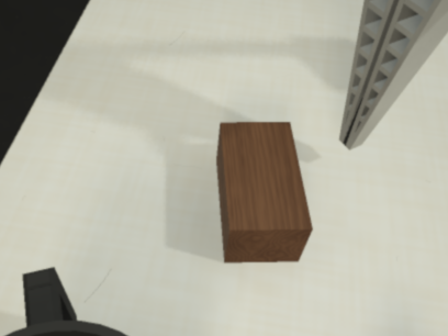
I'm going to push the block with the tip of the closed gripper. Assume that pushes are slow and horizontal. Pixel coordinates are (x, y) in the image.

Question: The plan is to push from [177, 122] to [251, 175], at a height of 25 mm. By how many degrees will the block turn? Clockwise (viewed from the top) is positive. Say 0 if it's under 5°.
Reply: 17
